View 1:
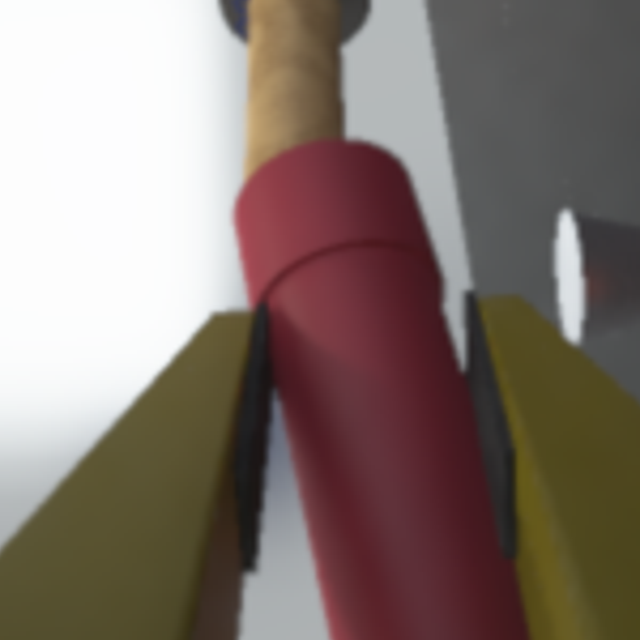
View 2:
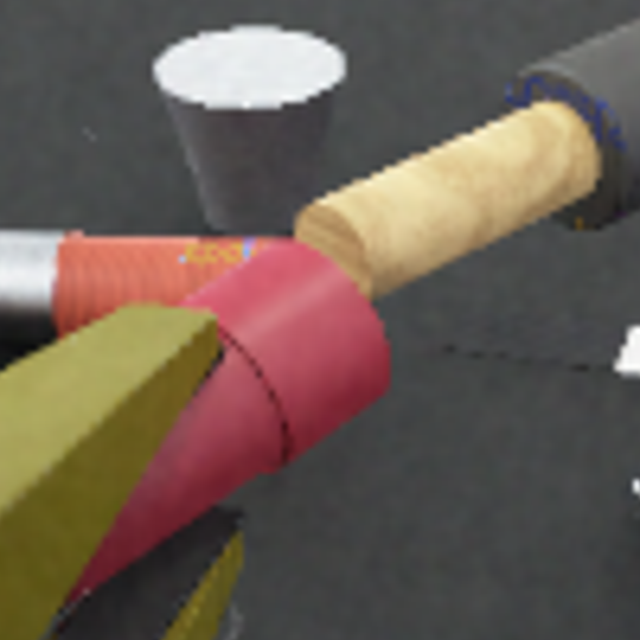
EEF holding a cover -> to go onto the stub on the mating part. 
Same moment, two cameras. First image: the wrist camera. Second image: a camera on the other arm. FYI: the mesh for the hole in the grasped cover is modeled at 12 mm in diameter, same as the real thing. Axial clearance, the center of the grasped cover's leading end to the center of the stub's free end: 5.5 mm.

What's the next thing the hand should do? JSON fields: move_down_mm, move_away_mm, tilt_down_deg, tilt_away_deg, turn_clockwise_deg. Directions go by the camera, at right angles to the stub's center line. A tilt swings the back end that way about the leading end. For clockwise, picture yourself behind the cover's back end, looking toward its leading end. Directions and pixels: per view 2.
{"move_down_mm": -5.3, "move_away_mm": 2.2, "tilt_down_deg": -8, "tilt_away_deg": -6, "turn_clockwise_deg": 0}
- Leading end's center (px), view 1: (323, 203)
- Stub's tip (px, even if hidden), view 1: (295, 198)
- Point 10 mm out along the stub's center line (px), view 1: (296, 271)
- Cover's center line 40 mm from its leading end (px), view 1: (418, 569)
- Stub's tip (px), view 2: (333, 256)
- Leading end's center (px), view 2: (327, 319)
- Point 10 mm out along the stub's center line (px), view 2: (256, 291)
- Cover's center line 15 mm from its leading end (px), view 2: (211, 399)
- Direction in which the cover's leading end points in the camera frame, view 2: [0.64, -0.55, 0.54]
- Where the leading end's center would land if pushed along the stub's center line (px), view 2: (368, 299)
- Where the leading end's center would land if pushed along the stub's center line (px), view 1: (322, 164)
